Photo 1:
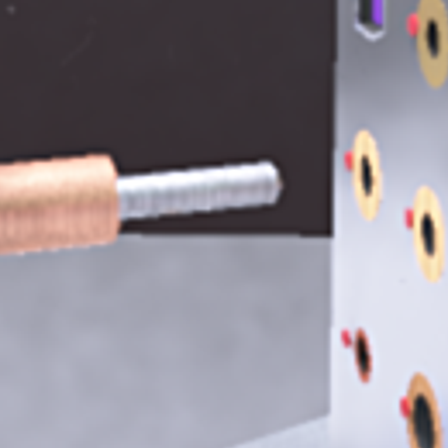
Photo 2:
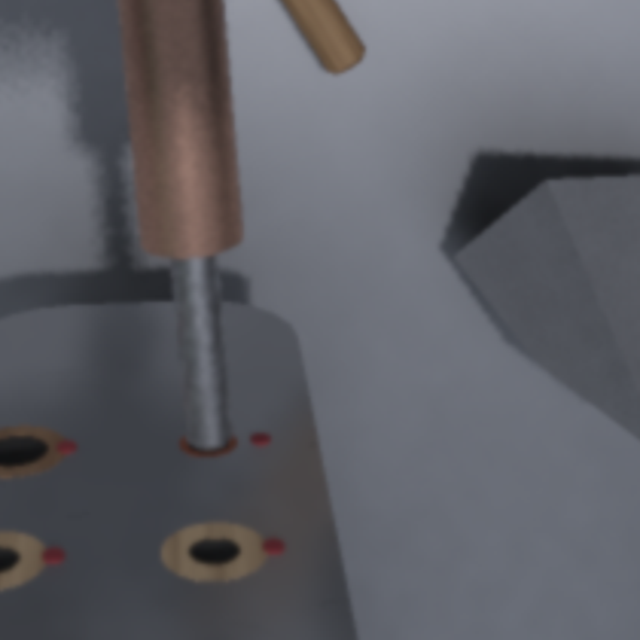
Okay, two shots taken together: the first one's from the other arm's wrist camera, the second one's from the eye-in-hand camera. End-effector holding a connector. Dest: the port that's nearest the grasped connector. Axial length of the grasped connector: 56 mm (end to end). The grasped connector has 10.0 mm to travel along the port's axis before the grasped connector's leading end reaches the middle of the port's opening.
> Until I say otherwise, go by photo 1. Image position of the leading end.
(275, 182)

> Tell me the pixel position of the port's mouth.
(366, 175)

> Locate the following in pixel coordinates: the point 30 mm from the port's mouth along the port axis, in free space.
(86, 198)

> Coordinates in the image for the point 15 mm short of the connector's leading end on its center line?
(136, 196)

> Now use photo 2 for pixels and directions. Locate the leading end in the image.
(210, 442)

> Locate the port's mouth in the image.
(214, 551)

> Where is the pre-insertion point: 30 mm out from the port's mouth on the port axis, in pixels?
(200, 215)

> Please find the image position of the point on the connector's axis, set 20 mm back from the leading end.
(190, 216)

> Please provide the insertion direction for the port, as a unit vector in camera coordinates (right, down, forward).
[0.04, 0.99, 0.16]

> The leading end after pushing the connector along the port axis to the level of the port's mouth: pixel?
(214, 551)

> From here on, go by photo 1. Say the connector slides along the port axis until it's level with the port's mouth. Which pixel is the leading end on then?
(366, 175)

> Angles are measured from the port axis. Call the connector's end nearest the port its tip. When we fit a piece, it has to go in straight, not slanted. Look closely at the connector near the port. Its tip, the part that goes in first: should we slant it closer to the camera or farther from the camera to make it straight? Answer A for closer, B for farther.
A

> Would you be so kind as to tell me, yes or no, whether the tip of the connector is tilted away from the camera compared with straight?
Yes
